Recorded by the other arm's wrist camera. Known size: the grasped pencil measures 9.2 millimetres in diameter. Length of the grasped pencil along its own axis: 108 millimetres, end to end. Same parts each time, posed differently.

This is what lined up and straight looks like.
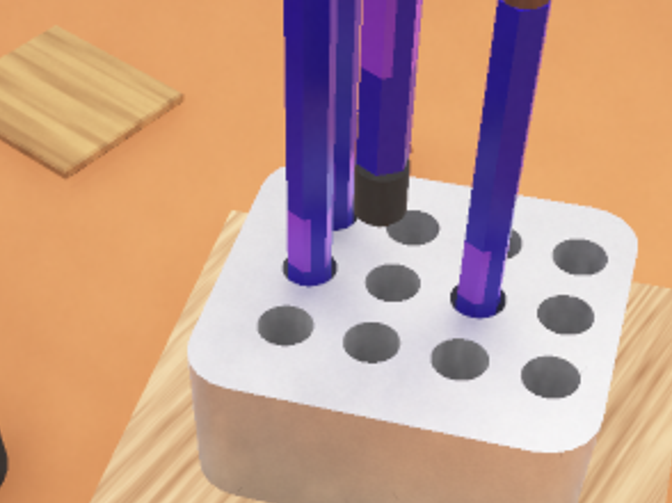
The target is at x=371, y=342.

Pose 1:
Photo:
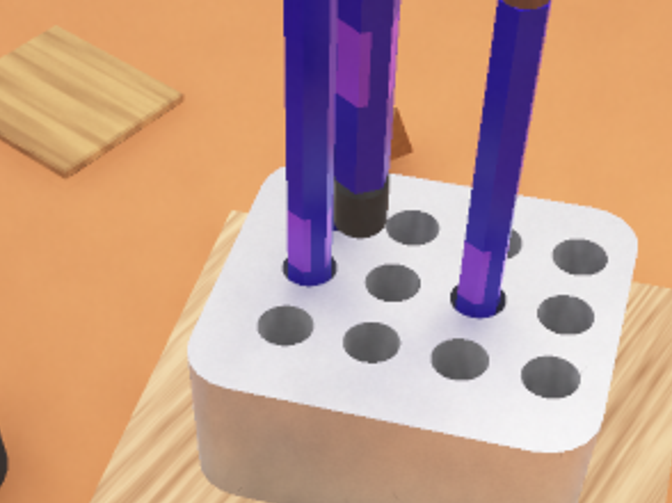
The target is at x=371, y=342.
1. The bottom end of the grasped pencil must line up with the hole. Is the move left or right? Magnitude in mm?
right, 3 mm
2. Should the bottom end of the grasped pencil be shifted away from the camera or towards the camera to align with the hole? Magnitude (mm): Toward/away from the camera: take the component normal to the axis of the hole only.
away, 3 mm

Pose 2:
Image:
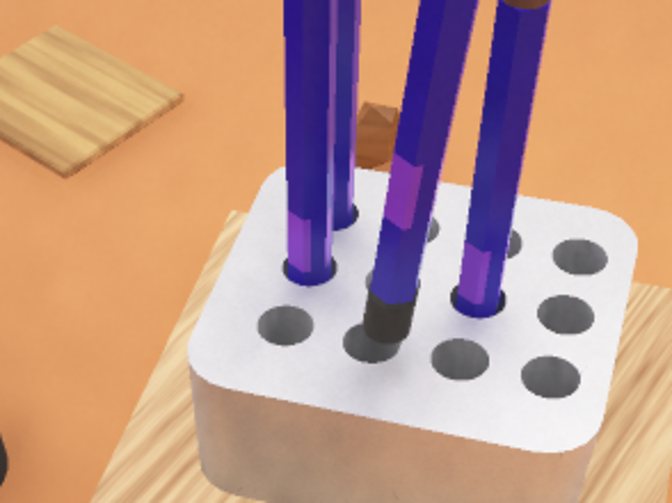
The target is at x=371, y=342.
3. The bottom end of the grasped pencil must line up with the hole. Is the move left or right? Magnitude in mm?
left, 3 mm
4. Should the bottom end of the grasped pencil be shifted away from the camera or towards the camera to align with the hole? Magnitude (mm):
0 mm

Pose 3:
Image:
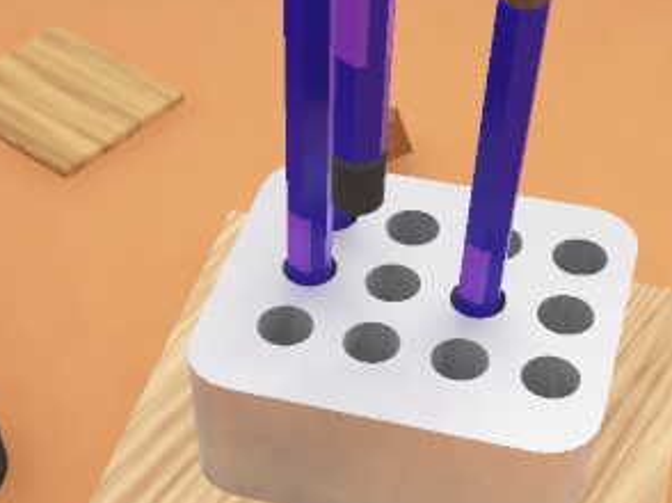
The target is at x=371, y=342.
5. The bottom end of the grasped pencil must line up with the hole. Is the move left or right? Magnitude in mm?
right, 4 mm
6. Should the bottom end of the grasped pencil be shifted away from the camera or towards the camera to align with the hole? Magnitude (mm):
towards, 3 mm

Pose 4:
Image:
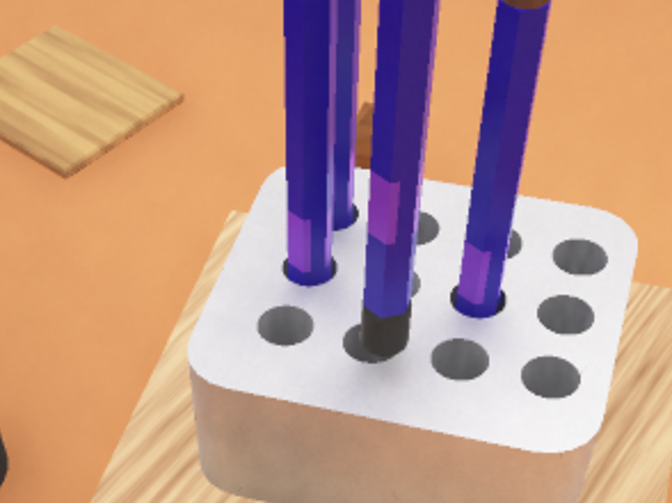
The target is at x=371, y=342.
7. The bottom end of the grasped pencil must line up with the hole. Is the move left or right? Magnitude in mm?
left, 2 mm
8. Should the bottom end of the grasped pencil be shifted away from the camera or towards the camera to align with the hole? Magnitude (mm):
away, 2 mm

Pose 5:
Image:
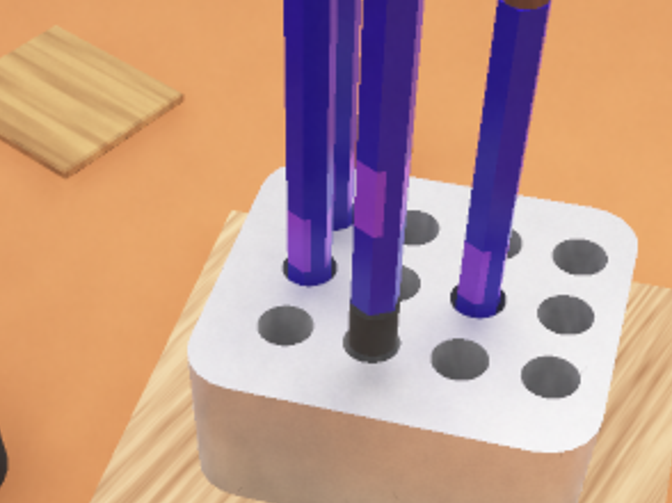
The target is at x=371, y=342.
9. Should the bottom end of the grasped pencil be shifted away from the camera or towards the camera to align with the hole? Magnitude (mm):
away, 5 mm

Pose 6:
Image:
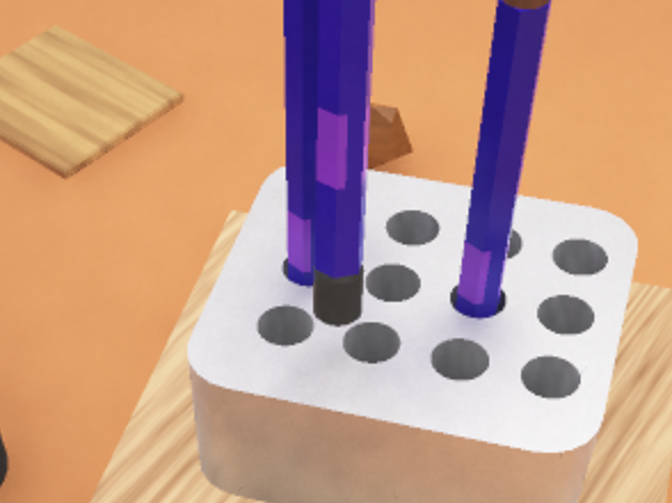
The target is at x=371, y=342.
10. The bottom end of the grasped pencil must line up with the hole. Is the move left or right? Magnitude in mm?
right, 7 mm
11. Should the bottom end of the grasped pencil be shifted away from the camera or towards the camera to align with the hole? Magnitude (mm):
0 mm

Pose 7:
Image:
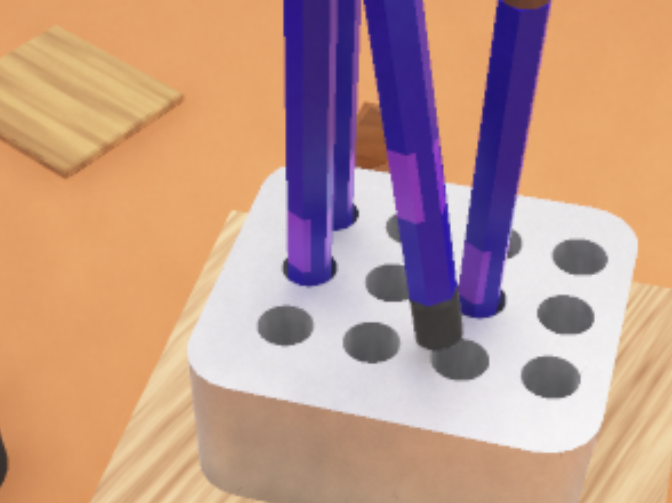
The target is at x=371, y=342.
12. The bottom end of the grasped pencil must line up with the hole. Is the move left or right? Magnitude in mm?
left, 13 mm
